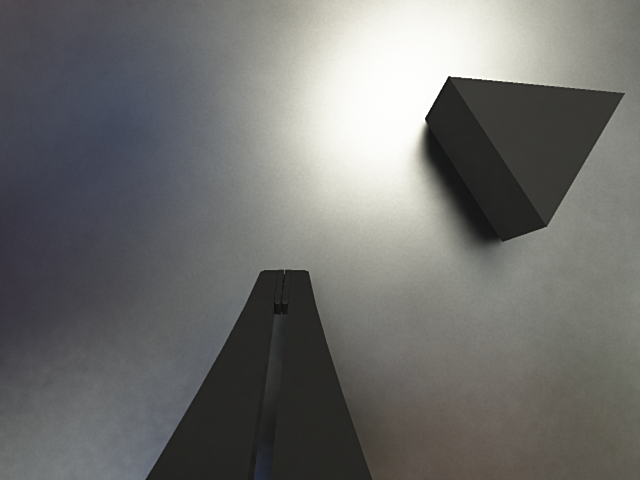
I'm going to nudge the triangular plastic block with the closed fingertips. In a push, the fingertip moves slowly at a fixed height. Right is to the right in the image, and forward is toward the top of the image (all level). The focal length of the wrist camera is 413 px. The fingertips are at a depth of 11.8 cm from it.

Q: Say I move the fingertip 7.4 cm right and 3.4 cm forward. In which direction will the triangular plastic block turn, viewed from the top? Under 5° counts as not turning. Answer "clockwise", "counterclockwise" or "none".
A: counterclockwise
